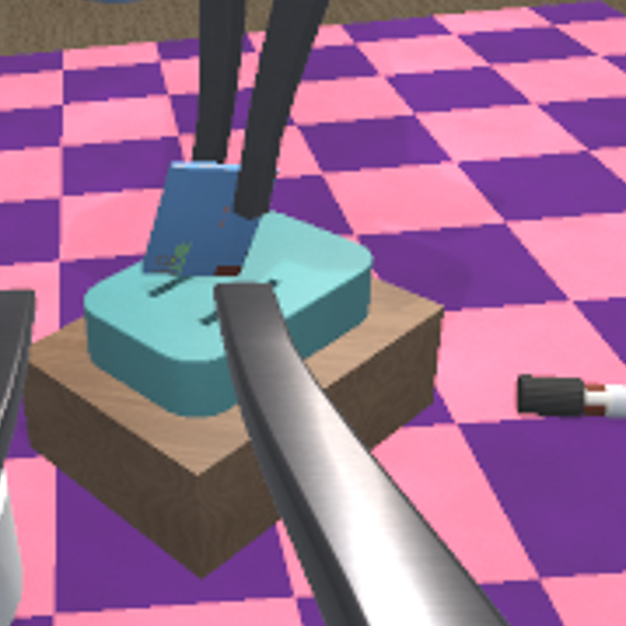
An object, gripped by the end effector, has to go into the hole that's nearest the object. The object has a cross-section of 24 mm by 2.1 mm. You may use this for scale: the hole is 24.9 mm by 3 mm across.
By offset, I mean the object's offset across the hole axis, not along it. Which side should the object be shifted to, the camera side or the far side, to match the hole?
The far side, 3 mm.
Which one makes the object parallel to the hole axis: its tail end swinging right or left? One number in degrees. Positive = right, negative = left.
-15.2
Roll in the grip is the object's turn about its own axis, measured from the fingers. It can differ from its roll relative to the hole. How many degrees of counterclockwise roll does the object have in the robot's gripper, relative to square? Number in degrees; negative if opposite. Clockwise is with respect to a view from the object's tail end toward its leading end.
-29.8
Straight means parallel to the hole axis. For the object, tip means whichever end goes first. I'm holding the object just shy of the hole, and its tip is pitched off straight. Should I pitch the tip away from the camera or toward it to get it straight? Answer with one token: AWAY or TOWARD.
TOWARD
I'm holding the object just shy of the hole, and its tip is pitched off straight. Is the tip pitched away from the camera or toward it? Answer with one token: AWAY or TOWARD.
AWAY
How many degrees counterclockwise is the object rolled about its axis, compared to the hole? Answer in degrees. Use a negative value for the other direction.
-30.2
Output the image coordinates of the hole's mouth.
(187, 275)
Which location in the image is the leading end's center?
(190, 273)
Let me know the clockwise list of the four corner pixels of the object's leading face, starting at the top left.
(140, 269), (236, 270), (239, 276), (142, 275)
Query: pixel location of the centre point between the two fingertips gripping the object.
(225, 206)
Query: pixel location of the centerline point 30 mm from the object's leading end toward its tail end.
(223, 173)
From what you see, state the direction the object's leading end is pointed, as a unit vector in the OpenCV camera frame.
[-0.16, 0.70, 0.70]
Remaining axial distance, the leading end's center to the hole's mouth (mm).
3 mm
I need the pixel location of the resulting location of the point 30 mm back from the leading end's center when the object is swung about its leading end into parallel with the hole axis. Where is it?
(185, 155)
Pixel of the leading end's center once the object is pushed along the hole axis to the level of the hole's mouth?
(190, 283)
